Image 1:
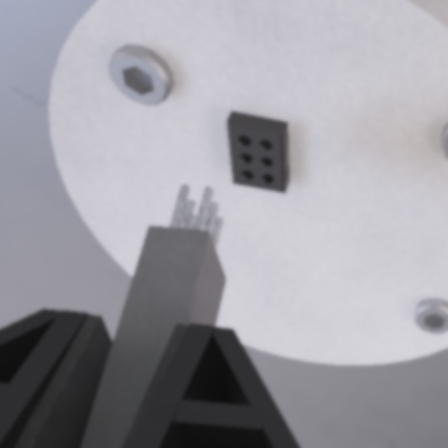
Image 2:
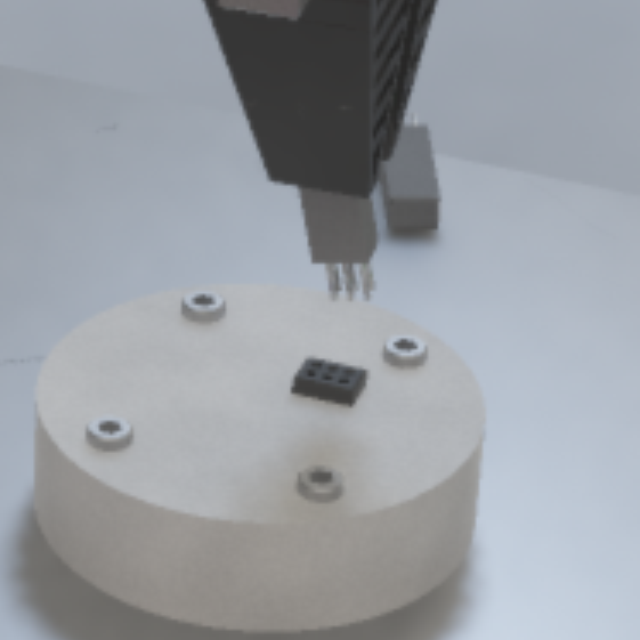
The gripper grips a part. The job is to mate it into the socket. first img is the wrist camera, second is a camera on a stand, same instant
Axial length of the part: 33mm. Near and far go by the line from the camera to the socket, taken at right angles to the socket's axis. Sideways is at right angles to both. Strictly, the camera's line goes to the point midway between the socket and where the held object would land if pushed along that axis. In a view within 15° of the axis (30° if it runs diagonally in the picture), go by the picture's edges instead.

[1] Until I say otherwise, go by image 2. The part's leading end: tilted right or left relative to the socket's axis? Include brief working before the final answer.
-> Leading end at [353, 294]
10 mm back along its center line: [342, 235]
If it were straight, that would be at [357, 235]
The difference has a component of 14.4 px left
At about 6.91 px/mm, that's 14.4 / 6.91 = 2.1 mm
Its back end leans asin(2.1 / 10) = 12° that way, so its leading end points right
Answer: right
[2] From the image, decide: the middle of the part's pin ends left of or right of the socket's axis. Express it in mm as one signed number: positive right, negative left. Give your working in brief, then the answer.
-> Leading end at [353, 294], socket at [330, 372]
Gap along the axis ≈ 12.3 mm
Pushed straight in, it lands at [348, 365]
Its miss has a component of 17.6 px right
Scale that way ≈ 6.78 px/mm
Offset = 17.6 / 6.78 = 2.6 mm
Answer: 2.6
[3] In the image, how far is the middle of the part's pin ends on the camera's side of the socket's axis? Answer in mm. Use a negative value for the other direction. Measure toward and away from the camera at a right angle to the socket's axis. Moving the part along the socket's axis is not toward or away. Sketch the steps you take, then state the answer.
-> Image 2: leading end at [353, 294], socket at [330, 372]
Image 1: leading end at [203, 203], socket at [256, 160]
Let g be the gap along the axis, d the offset away from image 2's camera, and s the offset to the right in image 2
s ≈ 2.6 mm
In image 2 it looks 11.7 mm out along the axis: 0.85 g + 0.53 d = 11.7
In image 1 it looks -3.4 mm across the axis (right is positive): -0.8 d - 0.6 s = -3.4
Solving: g = 12.3 mm, d = 2.3 mm
Answer: -2.3
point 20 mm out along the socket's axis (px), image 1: [213, 263]
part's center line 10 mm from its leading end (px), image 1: [184, 274]
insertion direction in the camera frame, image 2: [0.01, 0.86, 0.51]
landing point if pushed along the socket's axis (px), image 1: [231, 143]
